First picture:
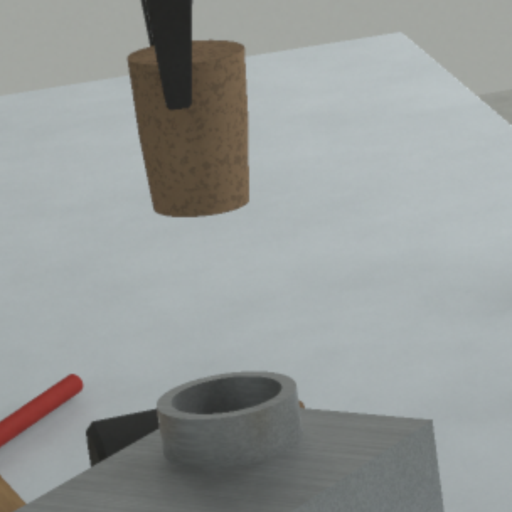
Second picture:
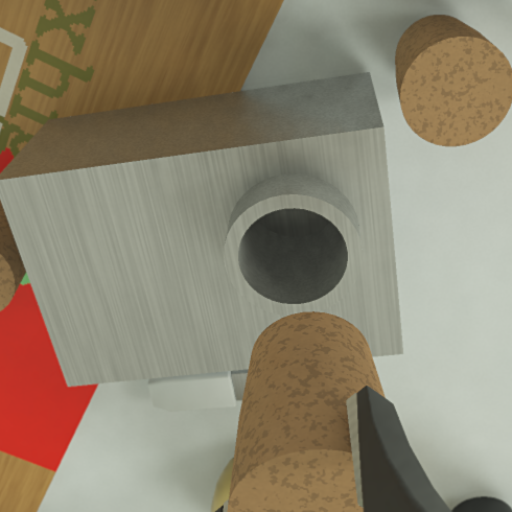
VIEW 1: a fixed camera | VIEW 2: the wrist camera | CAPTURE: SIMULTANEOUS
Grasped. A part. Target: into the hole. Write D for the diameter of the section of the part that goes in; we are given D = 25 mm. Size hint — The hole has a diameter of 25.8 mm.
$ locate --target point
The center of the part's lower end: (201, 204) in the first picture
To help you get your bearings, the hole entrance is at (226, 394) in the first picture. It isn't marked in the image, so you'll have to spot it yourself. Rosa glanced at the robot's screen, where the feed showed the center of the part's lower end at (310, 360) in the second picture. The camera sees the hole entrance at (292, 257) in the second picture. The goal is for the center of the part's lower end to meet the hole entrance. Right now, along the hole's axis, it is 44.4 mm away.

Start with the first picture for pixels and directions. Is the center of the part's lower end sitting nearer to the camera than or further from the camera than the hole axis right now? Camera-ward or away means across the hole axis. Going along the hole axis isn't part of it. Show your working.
The first picture: leading end at (201, 204), hole at (226, 394)
The second picture: leading end at (310, 360), hole at (292, 257)
Let g be the gap along the axis, d the offset away from the first picture's camera, and s the offset to the right in the first picture
s ≈ 0.7 mm
In the first picture it looks 43.8 mm out along the axis: 0.95 g + 0.31 d = 43.8
In the second picture it looks 18.6 mm out along the axis: 0.48 g - 0.65 d + 0.58 s = 18.6
Solving: g = 44.5 mm, d = 4.9 mm
Final answer: further
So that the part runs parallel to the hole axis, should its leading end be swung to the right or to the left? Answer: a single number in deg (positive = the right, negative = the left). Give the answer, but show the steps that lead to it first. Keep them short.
Leading end at (201, 204)
20 mm back along its center line: (192, 119)
If it were straight, that would be at (188, 120)
The difference has a component of 3.9 px to the right
At about 4.44 px/mm, that's 3.9 / 4.44 = 0.9 mm
Its back end leans asin(0.9 / 20) = 3° that way, so its leading end points to the left
Final answer: 3
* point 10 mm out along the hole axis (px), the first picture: (220, 353)
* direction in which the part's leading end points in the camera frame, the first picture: [0.07, 0.96, 0.27]
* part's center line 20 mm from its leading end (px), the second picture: (315, 439)
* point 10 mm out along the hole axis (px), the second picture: (292, 279)
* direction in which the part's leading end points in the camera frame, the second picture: [0.03, -0.53, 0.85]
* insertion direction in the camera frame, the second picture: [0.06, -0.50, 0.86]
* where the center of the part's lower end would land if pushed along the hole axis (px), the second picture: (309, 246)
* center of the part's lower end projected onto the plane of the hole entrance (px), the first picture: (228, 387)
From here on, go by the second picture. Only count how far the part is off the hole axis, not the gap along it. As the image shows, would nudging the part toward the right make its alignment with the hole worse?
Yes
